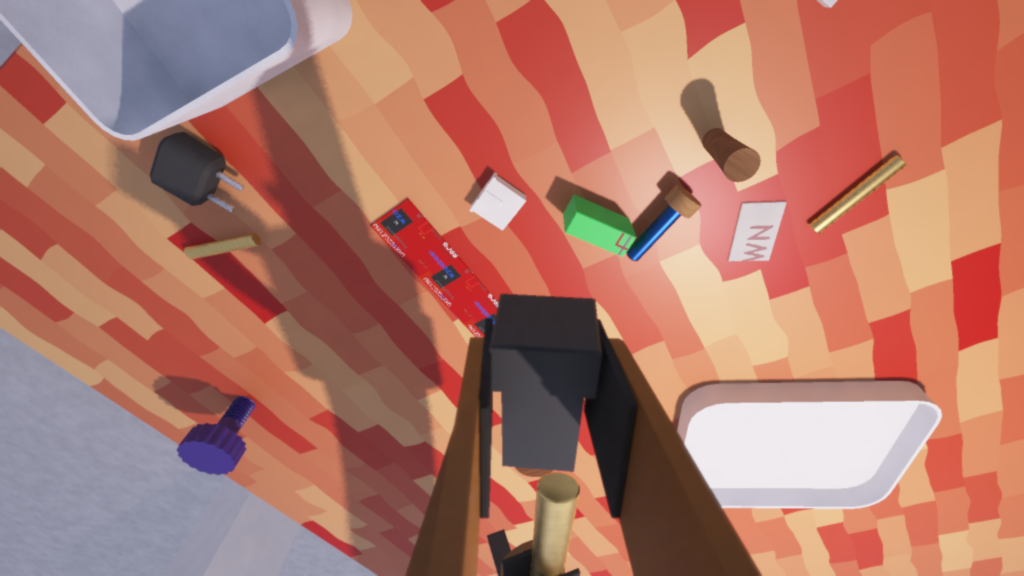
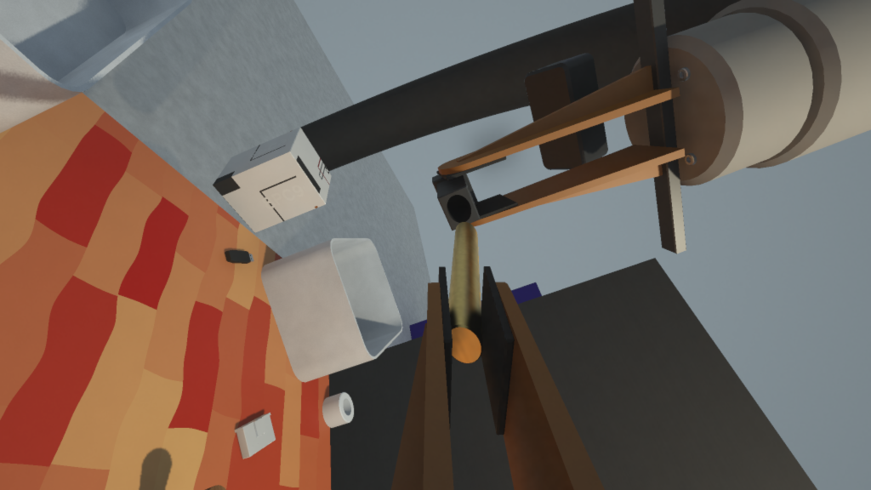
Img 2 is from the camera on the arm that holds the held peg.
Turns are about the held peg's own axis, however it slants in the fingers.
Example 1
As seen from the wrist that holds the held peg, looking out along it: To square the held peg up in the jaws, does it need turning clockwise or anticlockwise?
Clockwise
